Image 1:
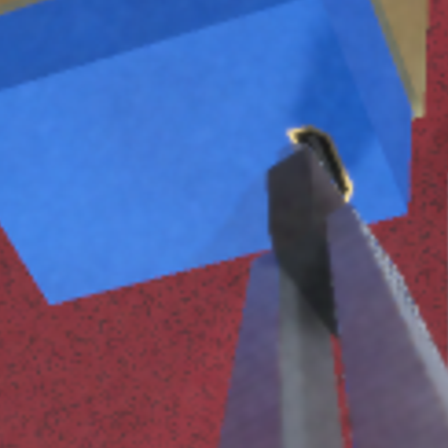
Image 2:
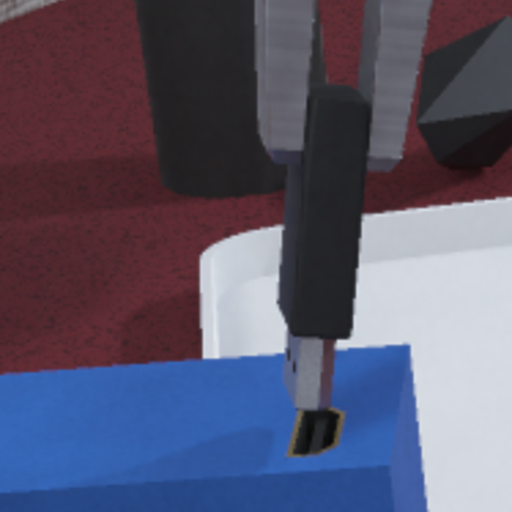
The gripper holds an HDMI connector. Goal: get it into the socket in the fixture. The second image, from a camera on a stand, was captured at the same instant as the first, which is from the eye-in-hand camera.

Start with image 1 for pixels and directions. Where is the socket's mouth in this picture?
(323, 167)
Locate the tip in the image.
(314, 178)
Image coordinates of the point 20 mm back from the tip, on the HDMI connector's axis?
(320, 233)
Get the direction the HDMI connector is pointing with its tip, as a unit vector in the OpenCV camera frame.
[-0.05, -0.40, 0.92]
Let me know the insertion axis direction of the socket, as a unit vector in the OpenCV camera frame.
[0.08, -0.58, 0.81]
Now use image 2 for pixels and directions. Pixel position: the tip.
(307, 397)
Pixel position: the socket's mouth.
(317, 431)
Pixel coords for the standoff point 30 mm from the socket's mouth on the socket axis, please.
(286, 190)
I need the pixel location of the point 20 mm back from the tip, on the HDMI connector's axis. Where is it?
(320, 231)
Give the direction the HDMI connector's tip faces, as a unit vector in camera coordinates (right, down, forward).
[-0.10, 0.93, 0.35]
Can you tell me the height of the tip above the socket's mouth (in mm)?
4.1 mm
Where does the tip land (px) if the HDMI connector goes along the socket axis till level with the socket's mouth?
(311, 428)
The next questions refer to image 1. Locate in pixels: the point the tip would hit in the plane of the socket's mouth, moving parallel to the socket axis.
(316, 163)
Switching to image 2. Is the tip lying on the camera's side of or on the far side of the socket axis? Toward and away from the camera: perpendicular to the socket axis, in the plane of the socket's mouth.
Far side
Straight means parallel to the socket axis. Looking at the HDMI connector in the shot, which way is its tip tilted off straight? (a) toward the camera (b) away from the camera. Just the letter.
a
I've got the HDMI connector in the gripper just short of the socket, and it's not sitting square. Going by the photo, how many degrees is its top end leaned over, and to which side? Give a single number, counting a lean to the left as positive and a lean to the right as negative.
-12°
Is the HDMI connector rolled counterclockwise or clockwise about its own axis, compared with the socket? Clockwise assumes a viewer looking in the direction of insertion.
Counterclockwise
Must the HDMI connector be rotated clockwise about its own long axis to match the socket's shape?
Yes
